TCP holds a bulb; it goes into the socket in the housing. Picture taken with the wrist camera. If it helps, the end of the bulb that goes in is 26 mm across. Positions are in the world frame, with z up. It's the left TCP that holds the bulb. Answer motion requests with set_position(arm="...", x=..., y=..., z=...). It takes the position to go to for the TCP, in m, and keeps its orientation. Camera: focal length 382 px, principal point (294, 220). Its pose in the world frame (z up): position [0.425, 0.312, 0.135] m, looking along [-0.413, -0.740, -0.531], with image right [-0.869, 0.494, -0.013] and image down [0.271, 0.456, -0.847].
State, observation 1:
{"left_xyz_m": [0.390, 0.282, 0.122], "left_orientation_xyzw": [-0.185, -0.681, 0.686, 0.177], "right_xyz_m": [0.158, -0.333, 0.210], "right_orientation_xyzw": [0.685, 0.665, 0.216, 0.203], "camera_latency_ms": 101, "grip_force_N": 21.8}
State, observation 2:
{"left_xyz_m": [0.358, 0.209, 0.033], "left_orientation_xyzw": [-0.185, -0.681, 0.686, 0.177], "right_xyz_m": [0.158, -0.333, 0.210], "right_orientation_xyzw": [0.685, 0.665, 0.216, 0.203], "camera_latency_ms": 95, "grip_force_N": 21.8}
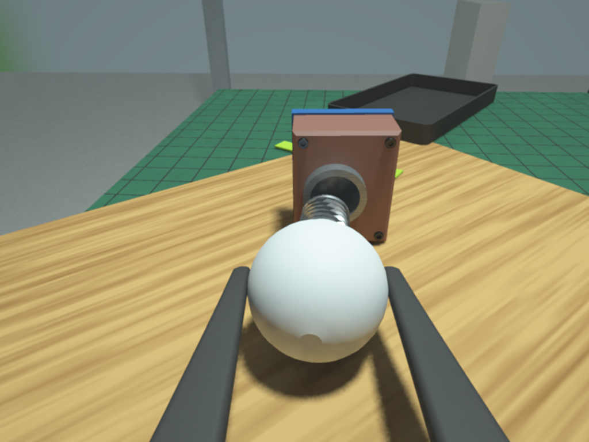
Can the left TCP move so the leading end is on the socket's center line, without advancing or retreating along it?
set_position(arm="left", x=0.354, y=0.212, z=0.038)
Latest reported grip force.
21.8 N
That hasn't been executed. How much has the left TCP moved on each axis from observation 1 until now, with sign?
[-0.032, -0.073, -0.089]
